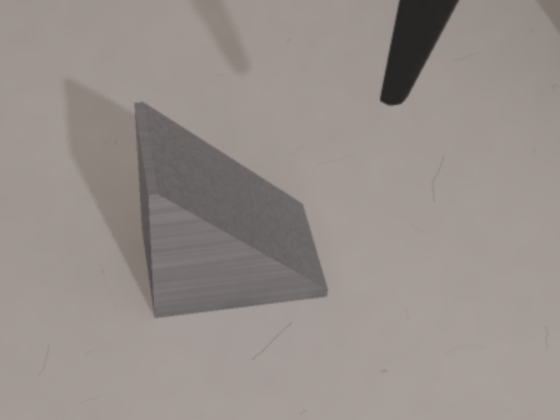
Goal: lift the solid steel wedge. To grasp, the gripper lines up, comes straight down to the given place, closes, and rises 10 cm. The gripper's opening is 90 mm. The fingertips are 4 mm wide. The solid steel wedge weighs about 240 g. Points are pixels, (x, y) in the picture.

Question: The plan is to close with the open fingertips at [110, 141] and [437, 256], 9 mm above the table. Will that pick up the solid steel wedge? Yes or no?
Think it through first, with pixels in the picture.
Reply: Way in: clear.
The fingers overlap it by 10 mm from their tips.
They meet a corner or a slope.
That's too steep for friction to hold.
Answer: No
